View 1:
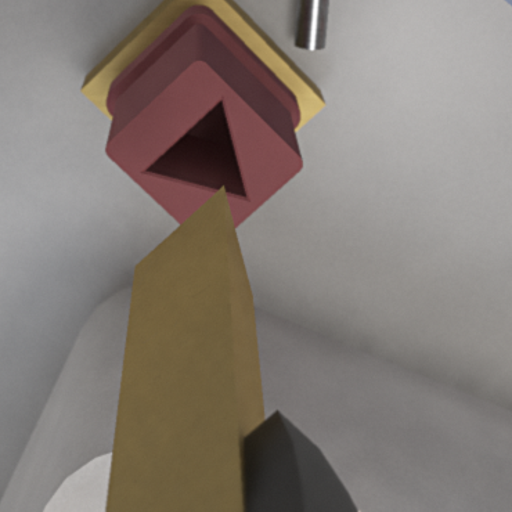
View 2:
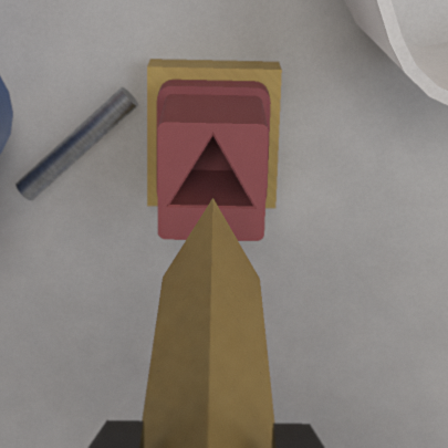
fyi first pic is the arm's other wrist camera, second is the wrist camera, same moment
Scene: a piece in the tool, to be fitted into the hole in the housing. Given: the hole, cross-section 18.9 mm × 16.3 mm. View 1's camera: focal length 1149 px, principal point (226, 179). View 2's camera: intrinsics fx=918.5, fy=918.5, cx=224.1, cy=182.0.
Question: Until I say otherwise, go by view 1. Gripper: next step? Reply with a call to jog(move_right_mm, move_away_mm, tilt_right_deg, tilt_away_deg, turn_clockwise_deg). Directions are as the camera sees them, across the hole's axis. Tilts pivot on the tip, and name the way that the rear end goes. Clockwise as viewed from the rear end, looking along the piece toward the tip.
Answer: jog(0.3, -0.1, 0, 0, 0)
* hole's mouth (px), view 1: (204, 157)
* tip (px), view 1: (203, 249)
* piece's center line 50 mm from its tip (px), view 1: (206, 448)
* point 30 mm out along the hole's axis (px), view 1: (205, 223)
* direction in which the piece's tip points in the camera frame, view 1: [-0.02, -0.35, 0.94]
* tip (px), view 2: (211, 251)
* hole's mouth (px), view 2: (212, 183)
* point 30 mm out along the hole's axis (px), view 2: (210, 231)
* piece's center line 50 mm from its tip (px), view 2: (208, 399)
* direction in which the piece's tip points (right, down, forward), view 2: [-0.01, -0.31, 0.95]
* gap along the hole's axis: 39.7 mm
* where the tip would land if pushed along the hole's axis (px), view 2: (213, 183)
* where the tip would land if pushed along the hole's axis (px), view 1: (202, 157)
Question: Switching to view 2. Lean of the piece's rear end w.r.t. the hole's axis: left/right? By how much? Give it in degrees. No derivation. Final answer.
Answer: 0°
